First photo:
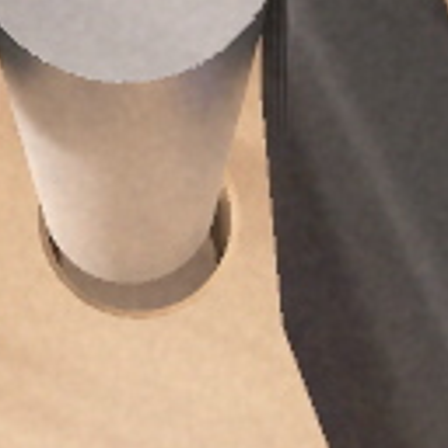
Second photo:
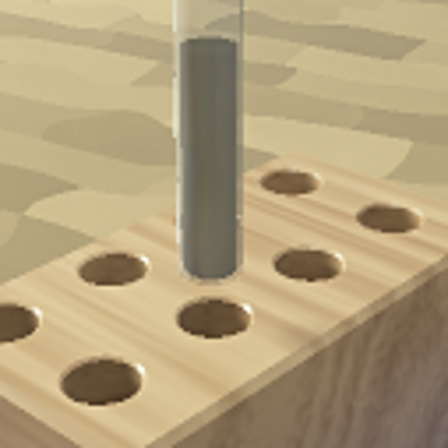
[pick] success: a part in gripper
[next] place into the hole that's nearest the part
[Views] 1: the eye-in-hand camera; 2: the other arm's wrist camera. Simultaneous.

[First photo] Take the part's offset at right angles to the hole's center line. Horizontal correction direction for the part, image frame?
right
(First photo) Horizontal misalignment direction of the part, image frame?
left
